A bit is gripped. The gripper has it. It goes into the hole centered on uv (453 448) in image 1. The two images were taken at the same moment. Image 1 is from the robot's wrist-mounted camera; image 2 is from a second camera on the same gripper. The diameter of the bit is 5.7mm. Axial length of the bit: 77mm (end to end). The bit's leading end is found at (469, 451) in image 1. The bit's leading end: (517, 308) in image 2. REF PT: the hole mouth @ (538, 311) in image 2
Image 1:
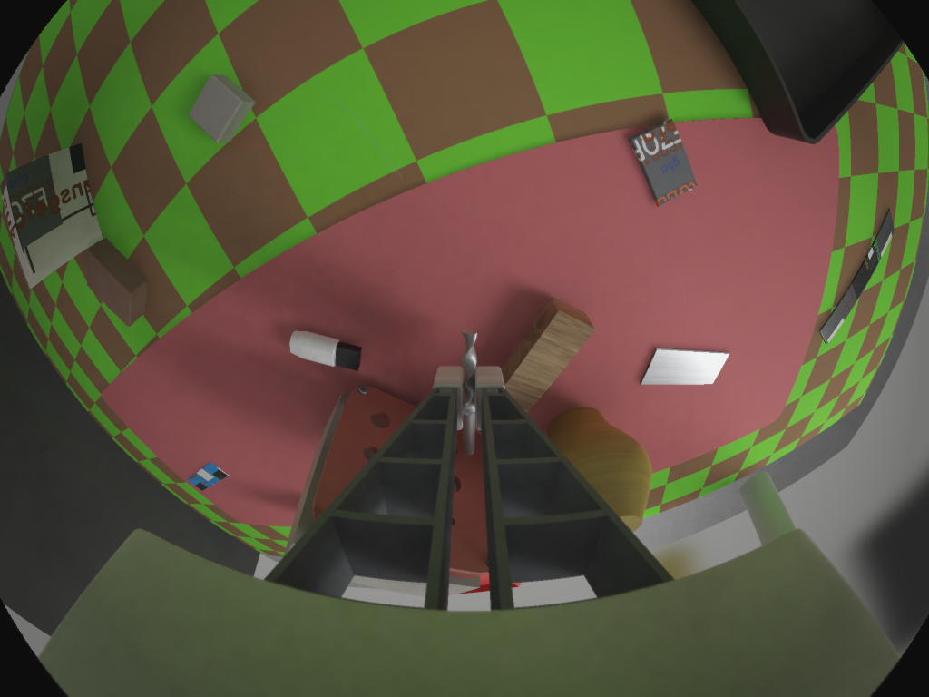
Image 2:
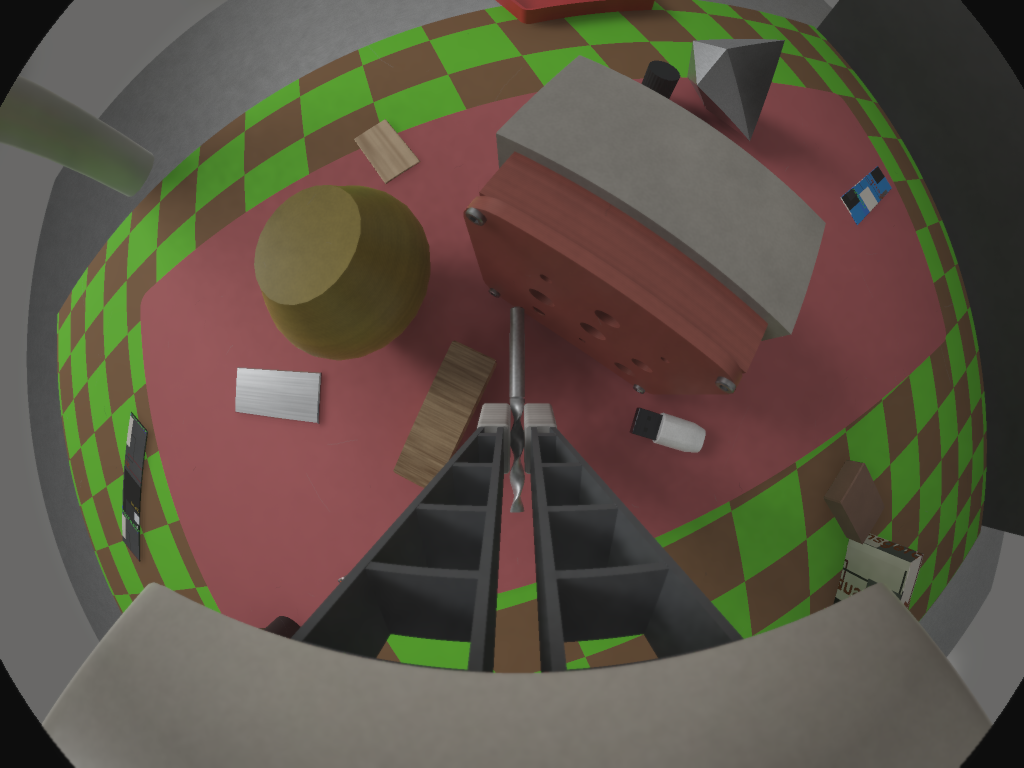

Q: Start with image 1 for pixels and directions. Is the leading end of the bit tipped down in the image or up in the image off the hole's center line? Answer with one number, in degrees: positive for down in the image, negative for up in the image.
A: 24
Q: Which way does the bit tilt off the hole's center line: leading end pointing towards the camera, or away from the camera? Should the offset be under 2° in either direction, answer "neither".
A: Away
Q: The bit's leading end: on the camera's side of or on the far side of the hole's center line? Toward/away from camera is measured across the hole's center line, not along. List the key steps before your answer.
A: Image 1: leading end at (469, 451), hole at (453, 448)
Image 2: leading end at (517, 308), hole at (538, 311)
Let g be the gap along the axis, d the offset away from image 1's camera, and s the offset downward in image 1
s ≈ 6.3 mm
In image 1 it looks 5.2 mm out along the axis: 0.71 g + 0.7 d - 0.02 s = 5.2
In image 2 it looks 3.6 mm out along the axis: 0.98 g + 0.18 d - 0.11 s = 3.6
Solving: g = 3.7 mm, d = 3.9 mm
Answer: Far side
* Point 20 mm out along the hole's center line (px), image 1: (475, 428)
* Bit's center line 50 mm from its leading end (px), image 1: (469, 385)
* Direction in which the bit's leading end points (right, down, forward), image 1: [0.00, 0.76, 0.65]
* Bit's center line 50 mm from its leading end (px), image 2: (517, 439)
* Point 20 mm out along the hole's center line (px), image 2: (509, 353)
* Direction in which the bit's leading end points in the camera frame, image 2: [0.00, -0.99, 0.10]
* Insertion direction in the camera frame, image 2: [0.55, -0.83, 0.02]
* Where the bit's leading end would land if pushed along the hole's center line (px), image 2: (522, 300)
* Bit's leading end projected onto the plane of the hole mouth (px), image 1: (465, 454)
